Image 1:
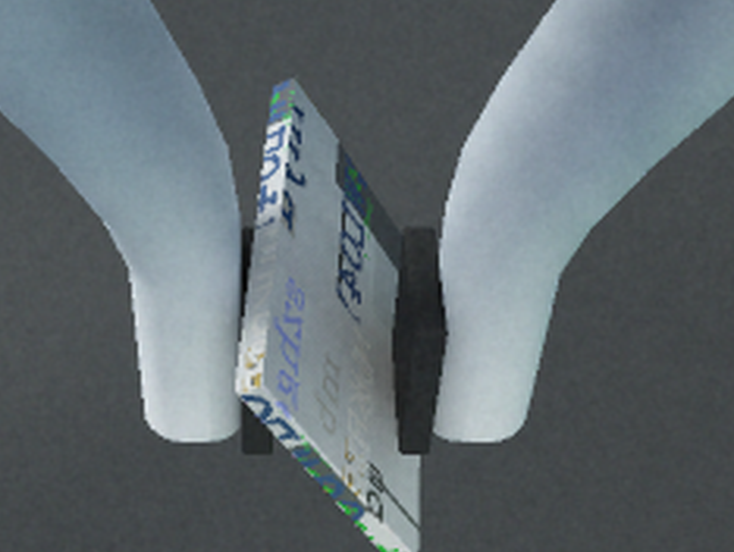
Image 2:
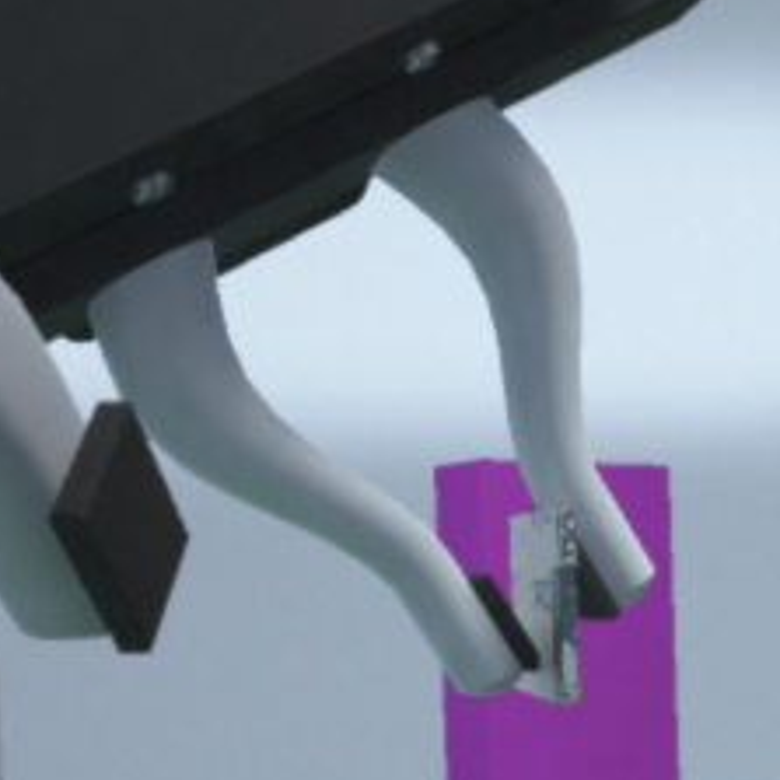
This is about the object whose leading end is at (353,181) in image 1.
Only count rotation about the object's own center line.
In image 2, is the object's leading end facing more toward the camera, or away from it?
toward
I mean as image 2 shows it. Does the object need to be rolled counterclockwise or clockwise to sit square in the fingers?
counterclockwise
